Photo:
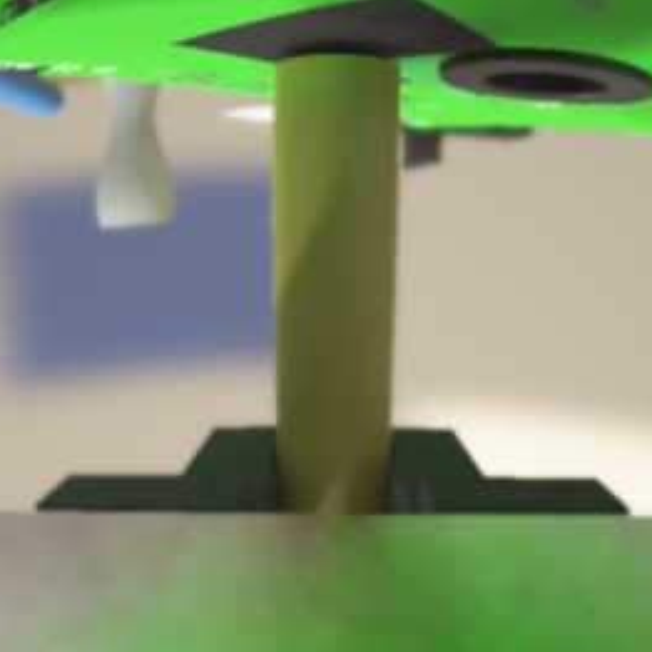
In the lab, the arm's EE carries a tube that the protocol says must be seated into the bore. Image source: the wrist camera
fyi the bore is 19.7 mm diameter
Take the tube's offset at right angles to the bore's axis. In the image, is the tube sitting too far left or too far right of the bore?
Left
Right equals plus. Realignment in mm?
31.2 mm
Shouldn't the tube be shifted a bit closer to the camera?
No
